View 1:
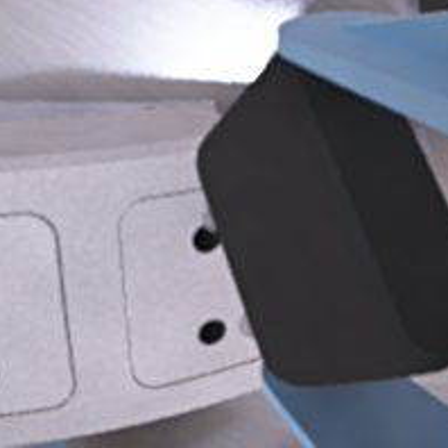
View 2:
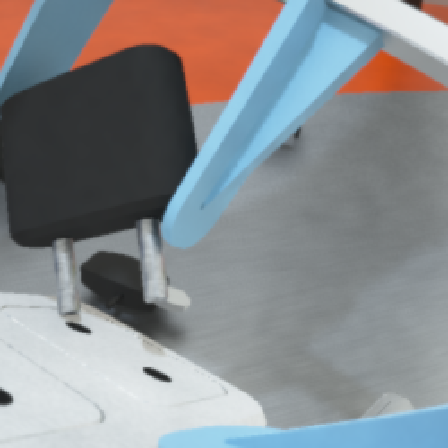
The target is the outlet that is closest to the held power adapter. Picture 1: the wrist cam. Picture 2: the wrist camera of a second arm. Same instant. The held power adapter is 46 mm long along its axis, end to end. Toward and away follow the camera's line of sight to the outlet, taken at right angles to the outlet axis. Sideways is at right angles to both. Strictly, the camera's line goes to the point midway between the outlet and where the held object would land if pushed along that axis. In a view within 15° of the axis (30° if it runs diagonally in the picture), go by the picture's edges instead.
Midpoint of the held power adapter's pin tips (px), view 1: [231, 272]
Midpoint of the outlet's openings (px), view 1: [209, 287]
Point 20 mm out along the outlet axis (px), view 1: [269, 334]
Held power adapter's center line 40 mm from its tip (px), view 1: [362, 203]
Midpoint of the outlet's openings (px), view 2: [116, 350]
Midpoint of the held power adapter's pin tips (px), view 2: [111, 308]
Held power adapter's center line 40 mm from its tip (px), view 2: [88, 107]
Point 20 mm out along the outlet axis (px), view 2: [157, 247]
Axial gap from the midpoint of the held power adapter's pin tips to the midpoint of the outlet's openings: 6.0 mm
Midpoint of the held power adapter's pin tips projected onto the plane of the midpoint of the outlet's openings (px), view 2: [99, 338]
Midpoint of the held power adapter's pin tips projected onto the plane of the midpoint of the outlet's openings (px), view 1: [214, 260]
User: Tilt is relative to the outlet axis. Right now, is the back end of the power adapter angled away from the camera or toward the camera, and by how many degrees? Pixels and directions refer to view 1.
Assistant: Toward the camera, 25 degrees
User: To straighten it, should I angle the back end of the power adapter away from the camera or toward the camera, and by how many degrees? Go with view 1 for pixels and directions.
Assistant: Away from the camera, 25 degrees
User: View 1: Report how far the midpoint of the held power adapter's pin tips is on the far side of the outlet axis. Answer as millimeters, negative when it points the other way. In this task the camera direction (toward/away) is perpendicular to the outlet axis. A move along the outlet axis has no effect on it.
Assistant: -2.9
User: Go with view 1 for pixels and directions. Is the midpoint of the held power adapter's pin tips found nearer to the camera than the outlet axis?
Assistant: Yes
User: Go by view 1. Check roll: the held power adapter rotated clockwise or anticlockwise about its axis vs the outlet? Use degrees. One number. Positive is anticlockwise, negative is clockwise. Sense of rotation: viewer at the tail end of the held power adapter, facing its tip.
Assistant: +3
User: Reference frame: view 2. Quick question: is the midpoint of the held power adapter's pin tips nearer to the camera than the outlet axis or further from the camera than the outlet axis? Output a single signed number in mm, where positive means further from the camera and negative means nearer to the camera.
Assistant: +3.6
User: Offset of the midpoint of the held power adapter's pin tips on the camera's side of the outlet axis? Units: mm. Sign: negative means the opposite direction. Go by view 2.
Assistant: -3.6
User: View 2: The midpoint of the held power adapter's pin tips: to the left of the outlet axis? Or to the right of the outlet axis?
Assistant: Left
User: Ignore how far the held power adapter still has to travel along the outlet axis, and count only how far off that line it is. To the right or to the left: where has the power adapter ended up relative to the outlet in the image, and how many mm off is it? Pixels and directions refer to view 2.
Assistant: To the left, 3.6 mm
